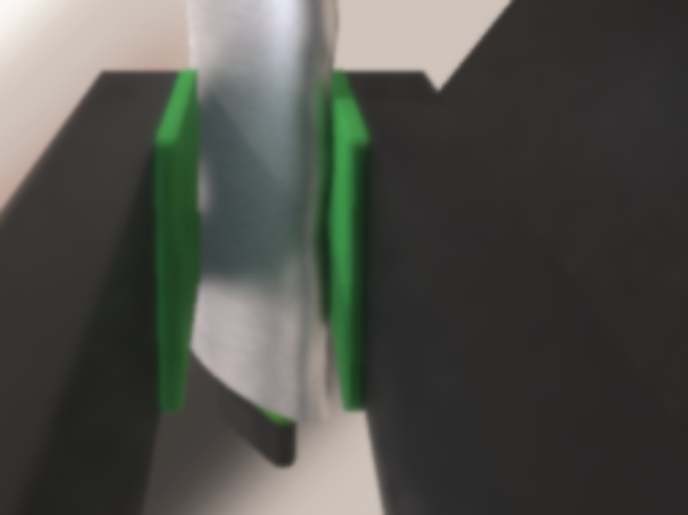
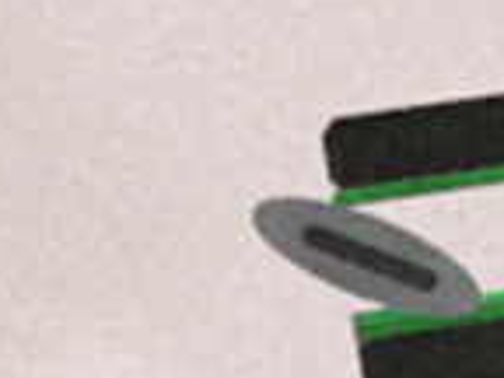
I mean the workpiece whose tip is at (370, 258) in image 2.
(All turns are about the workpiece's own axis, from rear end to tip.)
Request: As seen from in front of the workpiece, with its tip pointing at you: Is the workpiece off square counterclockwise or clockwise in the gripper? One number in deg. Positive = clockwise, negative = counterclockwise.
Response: 31
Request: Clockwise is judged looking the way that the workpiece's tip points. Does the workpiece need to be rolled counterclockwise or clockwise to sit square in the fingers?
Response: clockwise
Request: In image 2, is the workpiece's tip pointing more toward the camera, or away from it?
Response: toward
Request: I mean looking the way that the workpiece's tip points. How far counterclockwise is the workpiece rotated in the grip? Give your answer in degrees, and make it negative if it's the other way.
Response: 31
